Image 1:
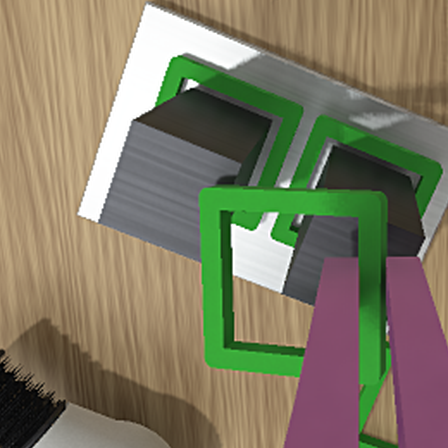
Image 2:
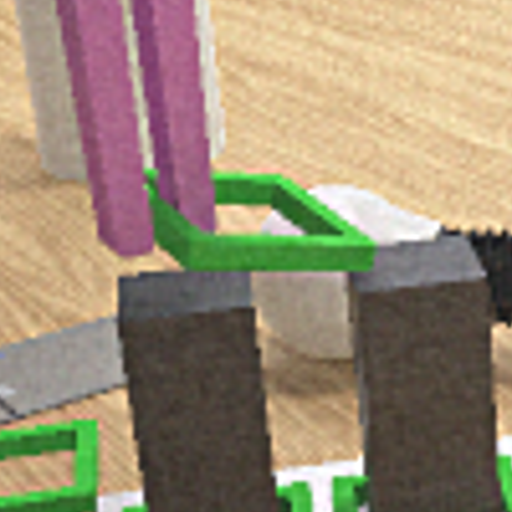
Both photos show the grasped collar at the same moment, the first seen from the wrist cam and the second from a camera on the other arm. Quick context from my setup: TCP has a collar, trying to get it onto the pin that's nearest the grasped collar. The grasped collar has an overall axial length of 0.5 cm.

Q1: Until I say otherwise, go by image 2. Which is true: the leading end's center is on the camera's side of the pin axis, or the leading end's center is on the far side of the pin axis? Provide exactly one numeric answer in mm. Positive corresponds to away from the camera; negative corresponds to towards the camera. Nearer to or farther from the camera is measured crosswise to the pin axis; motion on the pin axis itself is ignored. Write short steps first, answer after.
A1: Image 2: leading end at (236, 232), pin at (184, 289)
Image 1: leading end at (297, 279), pin at (352, 266)
Let g be the gap along the axis, d the offset away from image 2's camera, and s the offset to the right in image 2
s ≈ 10.6 mm
In image 2 it looks 9.4 mm out along the axis: 0.94 g + 0.35 d - 0.01 s = 9.4
In image 1 it looks 3.3 mm out along the axis: 0.34 g + 0.89 d - 0.31 s = 3.3
Solving: g = 8.6 mm, d = 4.1 mm
=> +4.1

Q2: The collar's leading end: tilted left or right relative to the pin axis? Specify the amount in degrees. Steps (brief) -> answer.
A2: Leading end at (236, 232)
10 mm back along its center line: (246, 182)
If it were straight, that would be at (229, 181)
The difference has a component of 16.3 px right
At about 5.49 px/mm, that's 16.3 / 5.49 = 3.0 mm
Its back end leans asin(3.0 / 10) = 17° that way, so its leading end points left
=> Left, 17 degrees

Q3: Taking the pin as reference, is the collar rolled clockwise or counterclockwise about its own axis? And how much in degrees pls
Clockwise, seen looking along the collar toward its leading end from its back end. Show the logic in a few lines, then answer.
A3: Across its leading end, its midline runs from (139, 229) to (325, 234)
Matched to the pin, that would run from (130, 214) to (337, 249)
So it's rolled about 24° counterclockwise
=> Counterclockwise, 24 degrees

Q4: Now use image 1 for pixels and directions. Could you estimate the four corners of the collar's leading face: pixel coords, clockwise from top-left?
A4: (210, 184), (387, 191), (386, 376), (216, 358)

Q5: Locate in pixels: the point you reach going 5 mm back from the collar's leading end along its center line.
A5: (288, 285)

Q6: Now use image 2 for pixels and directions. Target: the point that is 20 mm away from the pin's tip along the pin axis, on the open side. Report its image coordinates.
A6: (170, 187)

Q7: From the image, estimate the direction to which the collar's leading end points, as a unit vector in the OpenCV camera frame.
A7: [-0.24, 0.92, 0.30]

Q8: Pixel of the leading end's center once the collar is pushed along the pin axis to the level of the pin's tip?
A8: (241, 274)

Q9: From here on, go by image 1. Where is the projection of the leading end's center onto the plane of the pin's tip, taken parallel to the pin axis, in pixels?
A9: (300, 265)

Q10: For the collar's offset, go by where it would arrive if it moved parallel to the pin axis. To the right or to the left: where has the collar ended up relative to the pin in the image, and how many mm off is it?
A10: To the left, 11.3 mm
